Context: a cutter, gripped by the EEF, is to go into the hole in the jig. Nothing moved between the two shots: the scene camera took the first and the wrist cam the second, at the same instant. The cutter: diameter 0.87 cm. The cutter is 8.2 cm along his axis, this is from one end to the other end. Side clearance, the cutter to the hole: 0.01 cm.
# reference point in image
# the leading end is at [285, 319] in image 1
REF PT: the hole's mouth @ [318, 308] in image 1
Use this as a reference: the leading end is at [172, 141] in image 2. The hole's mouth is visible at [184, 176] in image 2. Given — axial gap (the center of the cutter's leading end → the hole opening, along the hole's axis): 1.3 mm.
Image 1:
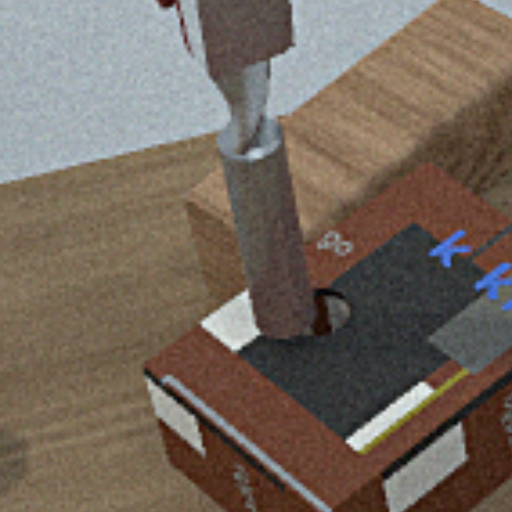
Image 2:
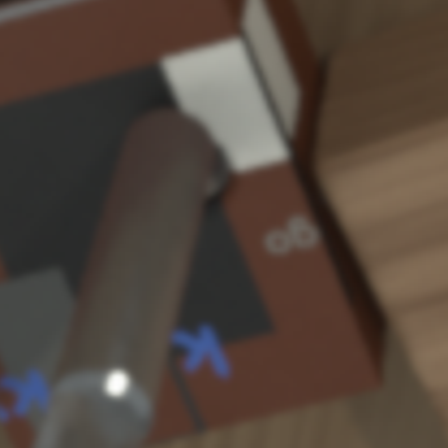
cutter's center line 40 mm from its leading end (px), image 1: [245, 114]
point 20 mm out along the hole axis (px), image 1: [298, 209]
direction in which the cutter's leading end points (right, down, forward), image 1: [0.04, 0.73, 0.69]
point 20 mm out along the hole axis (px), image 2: [153, 315]
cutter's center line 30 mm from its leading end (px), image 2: [113, 361]
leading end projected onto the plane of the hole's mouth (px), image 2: [174, 133]
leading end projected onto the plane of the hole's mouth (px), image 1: [287, 325]
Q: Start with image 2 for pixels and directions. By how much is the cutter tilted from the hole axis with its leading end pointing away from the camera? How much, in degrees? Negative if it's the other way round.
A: -1
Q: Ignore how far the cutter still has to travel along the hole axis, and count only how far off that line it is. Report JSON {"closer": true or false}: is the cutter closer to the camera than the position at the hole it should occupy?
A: {"closer": true}
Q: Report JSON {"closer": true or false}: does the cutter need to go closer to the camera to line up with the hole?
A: {"closer": false}
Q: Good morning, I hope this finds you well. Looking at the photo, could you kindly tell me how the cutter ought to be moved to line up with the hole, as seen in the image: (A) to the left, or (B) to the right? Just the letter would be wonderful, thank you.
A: B
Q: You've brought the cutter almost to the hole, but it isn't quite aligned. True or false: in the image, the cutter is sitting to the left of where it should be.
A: True
